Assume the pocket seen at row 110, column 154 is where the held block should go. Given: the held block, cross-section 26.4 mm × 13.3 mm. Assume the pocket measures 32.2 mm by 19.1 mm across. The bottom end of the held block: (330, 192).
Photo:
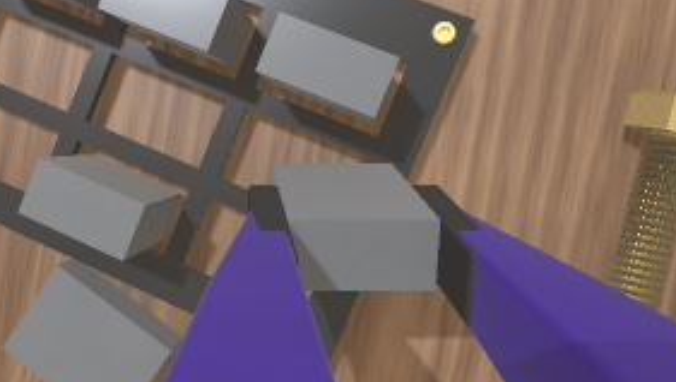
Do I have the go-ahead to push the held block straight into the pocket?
Not yet. Swing the held block's tail end 10° left and 14° toward the top of the picture, pivoting on its leading end. Roll it 21° clockwise, as seen from its tail end. Shift the held block 44 mm left and 19 mm toward the top of the picture. Then slide it straight in.
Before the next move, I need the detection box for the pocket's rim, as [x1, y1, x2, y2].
[84, 52, 226, 170]
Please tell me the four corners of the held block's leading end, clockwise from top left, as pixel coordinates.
(271, 163), (391, 163), (387, 220), (270, 220)
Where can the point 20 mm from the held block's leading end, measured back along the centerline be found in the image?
(346, 224)
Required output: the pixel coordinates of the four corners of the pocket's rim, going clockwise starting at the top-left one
(111, 52), (226, 99), (197, 170), (84, 121)
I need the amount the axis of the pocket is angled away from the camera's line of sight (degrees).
15
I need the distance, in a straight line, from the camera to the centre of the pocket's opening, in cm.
18.7 cm
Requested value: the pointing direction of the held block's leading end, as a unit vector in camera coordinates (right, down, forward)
[0.00, -0.24, 0.97]
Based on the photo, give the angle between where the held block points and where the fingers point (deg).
0
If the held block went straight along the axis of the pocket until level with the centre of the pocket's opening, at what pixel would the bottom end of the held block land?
(331, 187)
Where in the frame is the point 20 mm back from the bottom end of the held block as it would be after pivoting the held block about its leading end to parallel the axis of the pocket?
(327, 199)
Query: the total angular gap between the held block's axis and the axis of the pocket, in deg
18
